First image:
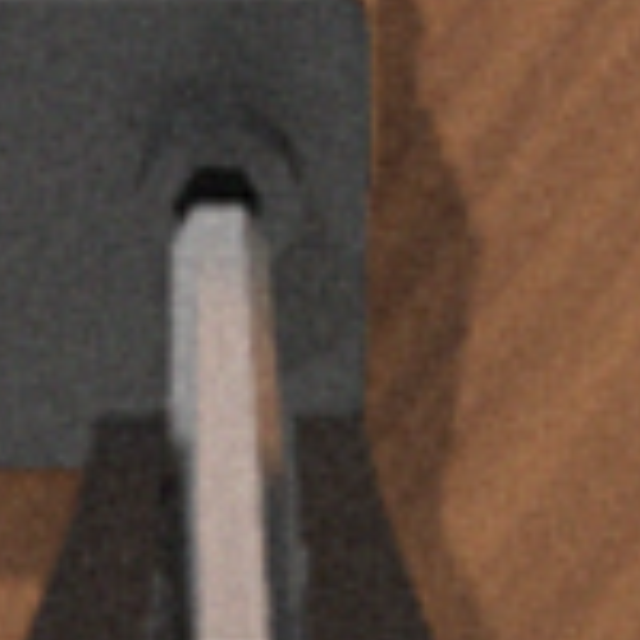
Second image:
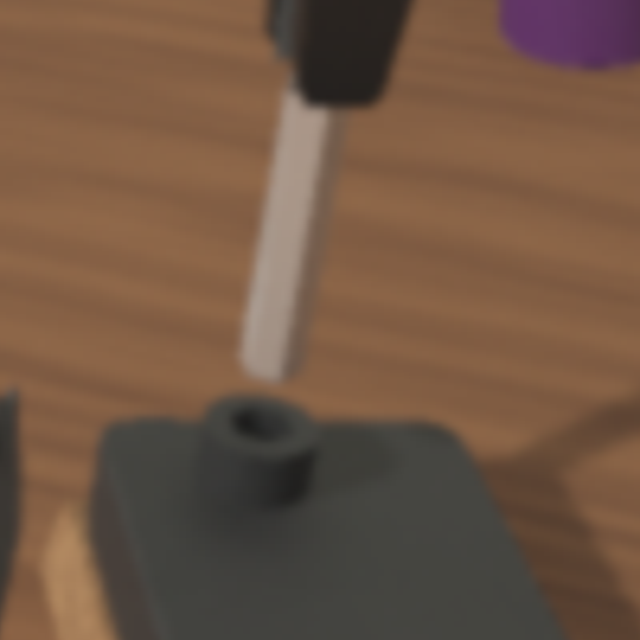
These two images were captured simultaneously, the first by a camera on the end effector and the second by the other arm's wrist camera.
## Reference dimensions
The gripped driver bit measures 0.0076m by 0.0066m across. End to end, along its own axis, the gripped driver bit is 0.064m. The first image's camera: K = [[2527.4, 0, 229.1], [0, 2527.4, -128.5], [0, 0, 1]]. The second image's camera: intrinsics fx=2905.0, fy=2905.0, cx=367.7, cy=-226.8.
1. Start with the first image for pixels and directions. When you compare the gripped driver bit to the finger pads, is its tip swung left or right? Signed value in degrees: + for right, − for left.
-1
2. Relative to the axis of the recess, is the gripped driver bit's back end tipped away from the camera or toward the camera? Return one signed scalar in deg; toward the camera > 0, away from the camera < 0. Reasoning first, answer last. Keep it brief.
If it were straight, the gripped driver bit would be seen about 24° from end-on
It's seen about 24° from end-on
Its back end leans 24 - 24 = 0°
Answer: 0
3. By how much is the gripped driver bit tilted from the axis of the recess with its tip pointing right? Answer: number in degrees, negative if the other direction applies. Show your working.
Tip at (219, 242)
50 mm back along its center line: (230, 572)
If it were straight, that would be at (229, 571)
The difference has a component of 0.6 px right
At about 15.95 px/mm, that's 0.6 / 15.95 = 0.0 mm
Its back end leans asin(0.0 / 50) = 0° that way
Answer: 0
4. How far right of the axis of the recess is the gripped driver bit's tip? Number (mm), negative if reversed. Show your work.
Tip at (219, 242), recess at (219, 206)
Gap along the axis ≈ 7.4 mm
Pushed straight in, it lands at (217, 205)
Its miss has a component of 1.3 px left
Scale that way ≈ 11.83 px/mm
Offset = 1.3 / 11.83 = 0.1 mm
Answer: -0.1
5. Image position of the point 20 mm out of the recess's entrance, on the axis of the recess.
(222, 310)
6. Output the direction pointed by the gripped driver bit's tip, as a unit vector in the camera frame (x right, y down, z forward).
[-0.02, -0.27, 0.96]
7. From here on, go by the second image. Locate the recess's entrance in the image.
(261, 424)
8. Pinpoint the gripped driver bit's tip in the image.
(271, 368)
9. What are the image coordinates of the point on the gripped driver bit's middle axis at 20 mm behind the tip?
(298, 214)
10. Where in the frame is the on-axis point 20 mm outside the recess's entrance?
(288, 271)
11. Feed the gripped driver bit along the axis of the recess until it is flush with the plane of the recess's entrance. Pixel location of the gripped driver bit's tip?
(261, 424)
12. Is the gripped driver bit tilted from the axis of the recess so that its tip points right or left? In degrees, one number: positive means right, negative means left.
0
